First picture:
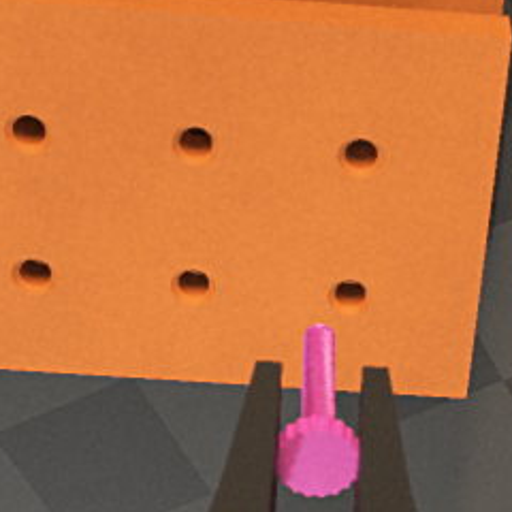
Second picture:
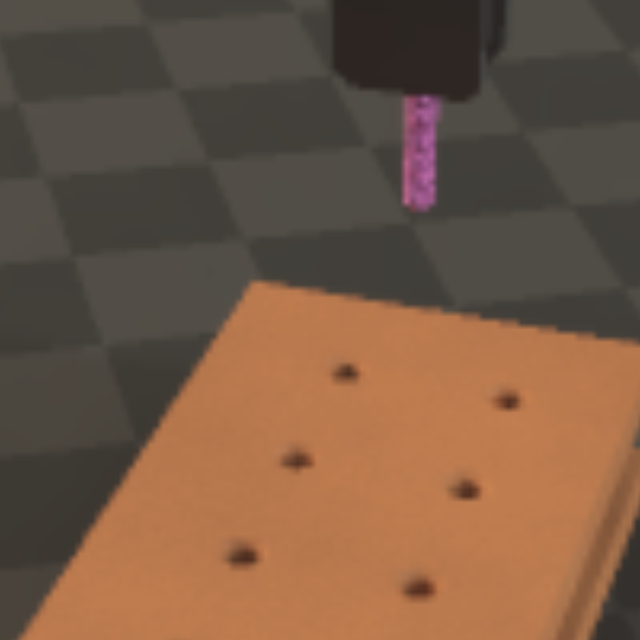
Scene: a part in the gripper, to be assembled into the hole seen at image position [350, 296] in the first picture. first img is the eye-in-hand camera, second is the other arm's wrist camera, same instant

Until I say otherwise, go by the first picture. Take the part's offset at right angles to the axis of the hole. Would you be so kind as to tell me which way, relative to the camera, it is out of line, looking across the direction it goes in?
Toward the camera
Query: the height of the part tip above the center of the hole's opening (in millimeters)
21.9
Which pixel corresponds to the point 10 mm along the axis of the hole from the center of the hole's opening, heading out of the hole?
(348, 348)
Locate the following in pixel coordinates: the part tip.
(319, 336)
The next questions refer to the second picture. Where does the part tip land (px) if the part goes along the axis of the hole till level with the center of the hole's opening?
(411, 396)
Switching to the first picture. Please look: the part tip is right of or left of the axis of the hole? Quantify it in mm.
2.9 mm left
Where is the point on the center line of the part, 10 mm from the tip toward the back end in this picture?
(318, 397)
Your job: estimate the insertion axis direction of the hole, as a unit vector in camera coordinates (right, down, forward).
[-0.01, -0.57, 0.82]
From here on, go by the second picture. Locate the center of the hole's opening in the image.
(507, 395)
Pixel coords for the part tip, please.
(418, 201)
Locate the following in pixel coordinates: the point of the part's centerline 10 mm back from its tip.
(421, 107)
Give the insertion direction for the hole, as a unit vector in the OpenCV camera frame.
[-0.05, 0.88, 0.47]
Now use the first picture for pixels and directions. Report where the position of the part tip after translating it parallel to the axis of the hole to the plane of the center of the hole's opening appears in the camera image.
(326, 220)
